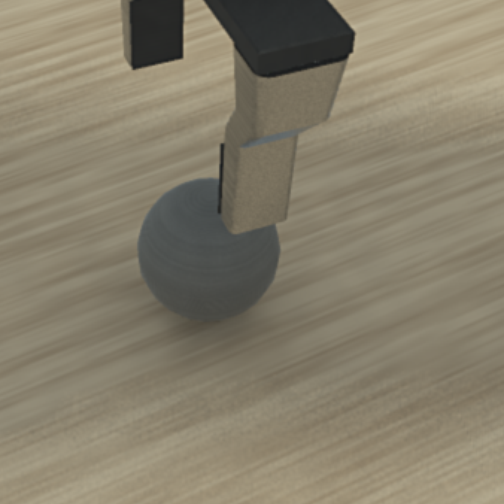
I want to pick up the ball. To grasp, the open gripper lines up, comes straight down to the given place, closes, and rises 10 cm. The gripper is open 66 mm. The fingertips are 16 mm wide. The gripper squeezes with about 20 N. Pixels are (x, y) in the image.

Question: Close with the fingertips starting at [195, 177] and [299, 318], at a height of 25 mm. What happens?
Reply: It's held firmly, and lifts cleanly.
